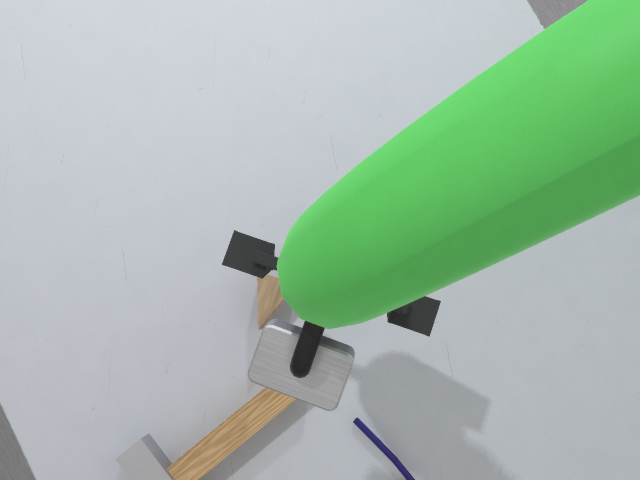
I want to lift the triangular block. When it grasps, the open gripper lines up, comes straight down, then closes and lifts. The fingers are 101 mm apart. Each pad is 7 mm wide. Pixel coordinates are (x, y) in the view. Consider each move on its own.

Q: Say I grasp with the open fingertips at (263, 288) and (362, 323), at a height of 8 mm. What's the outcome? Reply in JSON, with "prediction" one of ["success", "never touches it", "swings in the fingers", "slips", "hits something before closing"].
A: {"prediction": "hits something before closing"}

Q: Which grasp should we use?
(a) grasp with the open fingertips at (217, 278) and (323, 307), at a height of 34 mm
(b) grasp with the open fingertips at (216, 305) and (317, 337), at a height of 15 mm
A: (b)

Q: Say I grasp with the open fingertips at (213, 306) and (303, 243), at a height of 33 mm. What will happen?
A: The fingers miss it, and close on air.

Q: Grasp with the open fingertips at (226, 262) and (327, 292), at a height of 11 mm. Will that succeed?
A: Yes.

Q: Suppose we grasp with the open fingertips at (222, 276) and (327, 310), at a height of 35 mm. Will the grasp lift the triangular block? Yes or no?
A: No
